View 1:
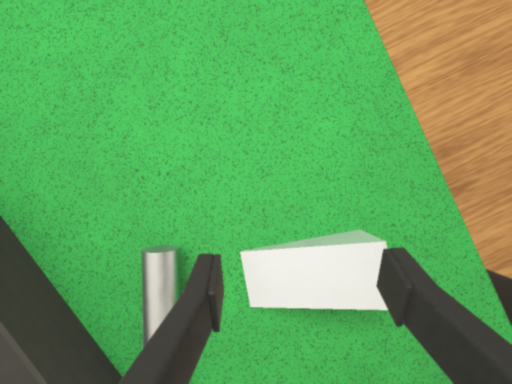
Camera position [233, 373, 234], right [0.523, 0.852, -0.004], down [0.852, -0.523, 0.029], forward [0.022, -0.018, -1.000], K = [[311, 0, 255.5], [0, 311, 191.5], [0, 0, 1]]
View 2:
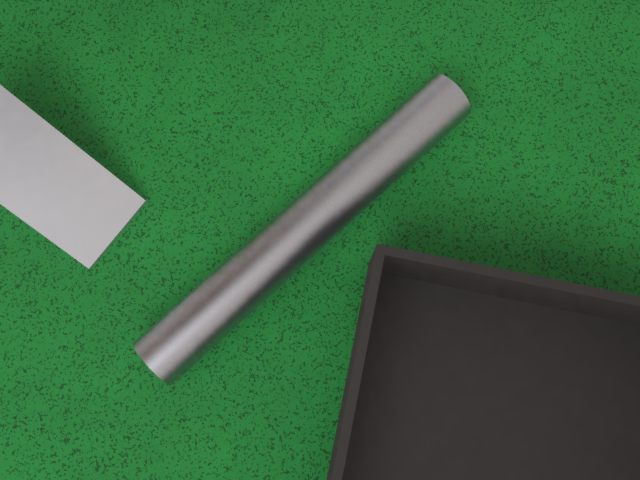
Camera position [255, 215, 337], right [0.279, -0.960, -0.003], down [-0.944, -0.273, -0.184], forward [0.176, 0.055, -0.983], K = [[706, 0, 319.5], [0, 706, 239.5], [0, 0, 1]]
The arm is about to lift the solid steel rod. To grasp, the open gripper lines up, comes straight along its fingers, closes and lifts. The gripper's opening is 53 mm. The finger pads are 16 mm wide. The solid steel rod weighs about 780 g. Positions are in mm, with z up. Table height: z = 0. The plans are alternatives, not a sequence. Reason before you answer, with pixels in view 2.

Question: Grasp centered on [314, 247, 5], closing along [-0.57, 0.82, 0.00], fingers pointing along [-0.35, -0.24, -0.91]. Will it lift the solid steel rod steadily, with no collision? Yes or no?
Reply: Open fingertips: [240, 249] and [345, 214]
Their height above the table: 5 mm
Way in: a finger hits the solid steel rod at [350, 166].
Answer: No

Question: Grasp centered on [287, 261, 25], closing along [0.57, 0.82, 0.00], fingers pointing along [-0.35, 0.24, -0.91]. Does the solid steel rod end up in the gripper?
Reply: Open fingertips: [207, 227] and [280, 319]
Their height above the table: 25 mm
Way in: clear.
The fingers overlap it by 5 mm from their tips.
They meet a corner or a slope.
That's too steep for friction to hold.
Answer: No.
